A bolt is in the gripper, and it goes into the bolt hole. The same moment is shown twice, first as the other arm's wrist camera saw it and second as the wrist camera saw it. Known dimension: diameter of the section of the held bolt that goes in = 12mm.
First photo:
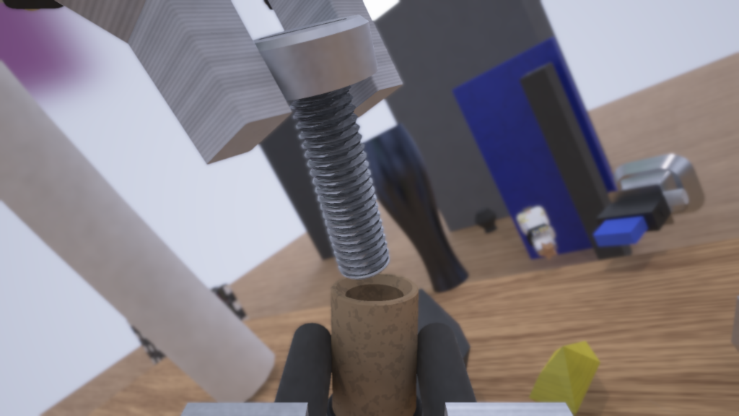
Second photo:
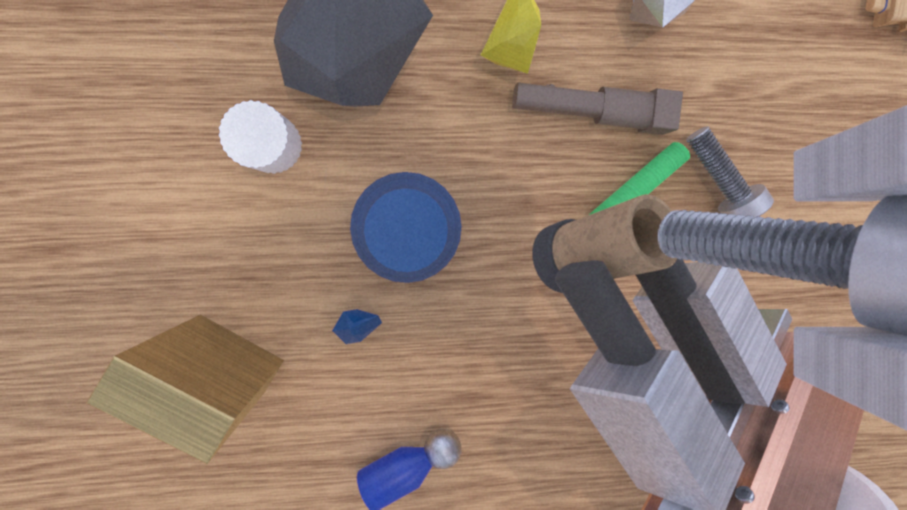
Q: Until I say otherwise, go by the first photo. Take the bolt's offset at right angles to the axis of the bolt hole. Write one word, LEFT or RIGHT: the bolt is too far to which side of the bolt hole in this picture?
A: LEFT
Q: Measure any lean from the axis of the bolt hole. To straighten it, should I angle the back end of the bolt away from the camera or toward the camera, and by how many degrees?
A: Away from the camera, 17 degrees
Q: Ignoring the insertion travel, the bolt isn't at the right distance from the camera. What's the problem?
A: It's too close to the camera.
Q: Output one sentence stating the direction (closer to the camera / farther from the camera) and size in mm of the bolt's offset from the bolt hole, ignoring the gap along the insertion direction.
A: The bolt is 0.9 mm closer to the camera.
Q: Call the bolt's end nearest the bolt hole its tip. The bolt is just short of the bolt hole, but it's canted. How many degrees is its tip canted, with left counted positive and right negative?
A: -12°
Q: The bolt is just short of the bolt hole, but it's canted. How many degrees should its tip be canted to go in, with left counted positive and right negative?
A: +12°
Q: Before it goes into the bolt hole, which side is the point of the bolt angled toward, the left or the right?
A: It's angled toward the right.
